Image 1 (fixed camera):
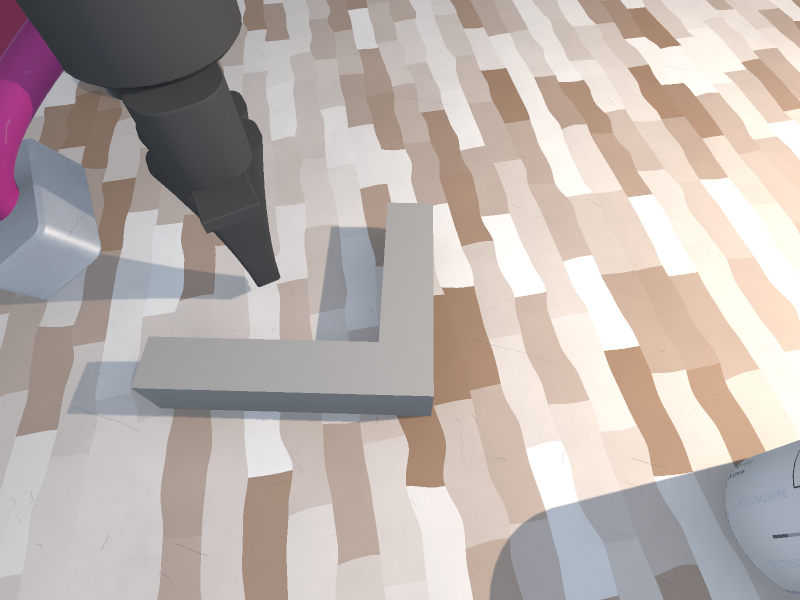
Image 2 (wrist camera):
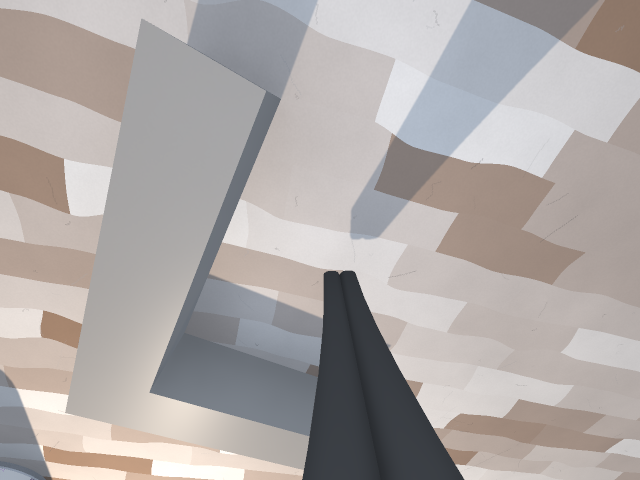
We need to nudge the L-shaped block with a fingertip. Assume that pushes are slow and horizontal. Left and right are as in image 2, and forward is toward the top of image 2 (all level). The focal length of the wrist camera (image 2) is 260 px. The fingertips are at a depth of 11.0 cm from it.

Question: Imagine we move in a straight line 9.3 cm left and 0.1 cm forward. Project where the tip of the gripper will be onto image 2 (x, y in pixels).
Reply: (114, 285)

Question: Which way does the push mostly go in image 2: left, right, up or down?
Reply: left

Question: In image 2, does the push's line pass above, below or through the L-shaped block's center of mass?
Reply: Above it

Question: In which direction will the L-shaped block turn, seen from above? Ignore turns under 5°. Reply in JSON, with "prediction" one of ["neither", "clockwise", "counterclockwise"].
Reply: {"prediction": "counterclockwise"}
